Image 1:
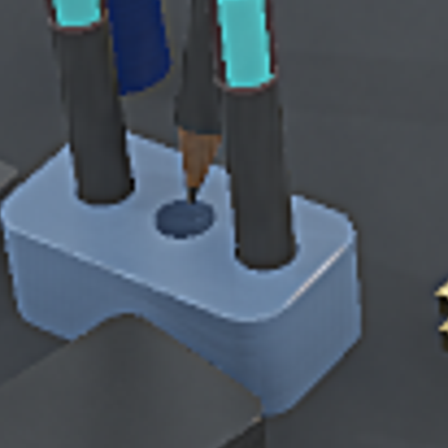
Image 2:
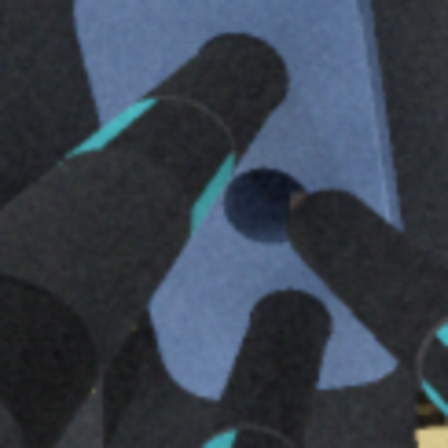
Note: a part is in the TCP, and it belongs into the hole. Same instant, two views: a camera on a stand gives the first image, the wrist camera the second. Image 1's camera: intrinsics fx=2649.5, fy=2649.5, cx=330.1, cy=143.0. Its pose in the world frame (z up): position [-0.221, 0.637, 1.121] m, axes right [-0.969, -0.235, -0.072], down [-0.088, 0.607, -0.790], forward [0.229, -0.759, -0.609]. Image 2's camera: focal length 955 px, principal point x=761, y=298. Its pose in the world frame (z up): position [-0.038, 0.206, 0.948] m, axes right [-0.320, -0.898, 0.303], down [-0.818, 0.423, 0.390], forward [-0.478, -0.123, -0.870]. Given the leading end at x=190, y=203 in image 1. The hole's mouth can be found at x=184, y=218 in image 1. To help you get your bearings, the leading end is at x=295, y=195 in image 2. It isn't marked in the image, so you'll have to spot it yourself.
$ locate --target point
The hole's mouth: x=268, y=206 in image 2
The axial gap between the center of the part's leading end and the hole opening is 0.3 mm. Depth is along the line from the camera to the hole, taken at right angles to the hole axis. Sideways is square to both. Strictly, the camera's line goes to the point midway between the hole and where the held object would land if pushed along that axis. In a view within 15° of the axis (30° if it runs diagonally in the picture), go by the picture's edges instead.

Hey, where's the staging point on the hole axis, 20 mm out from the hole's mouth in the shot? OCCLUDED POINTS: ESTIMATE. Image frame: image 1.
x=173, y=139
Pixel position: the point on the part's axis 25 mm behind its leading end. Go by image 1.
x=208, y=87
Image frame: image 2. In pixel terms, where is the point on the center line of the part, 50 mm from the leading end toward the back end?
x=416, y=308
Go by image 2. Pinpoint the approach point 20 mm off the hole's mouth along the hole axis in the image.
x=247, y=251
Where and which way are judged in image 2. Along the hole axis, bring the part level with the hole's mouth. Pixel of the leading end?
x=296, y=195
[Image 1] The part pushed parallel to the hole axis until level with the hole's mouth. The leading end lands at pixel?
x=190, y=204
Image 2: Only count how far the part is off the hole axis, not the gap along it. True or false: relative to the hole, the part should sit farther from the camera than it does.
True
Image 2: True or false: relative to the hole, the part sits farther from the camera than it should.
False
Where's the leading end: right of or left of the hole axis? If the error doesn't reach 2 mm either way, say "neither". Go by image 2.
Right
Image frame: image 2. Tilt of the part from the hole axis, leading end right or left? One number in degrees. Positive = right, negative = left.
-19
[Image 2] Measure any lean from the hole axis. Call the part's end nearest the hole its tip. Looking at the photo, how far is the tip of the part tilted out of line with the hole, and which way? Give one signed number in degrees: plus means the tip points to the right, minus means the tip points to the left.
-19°
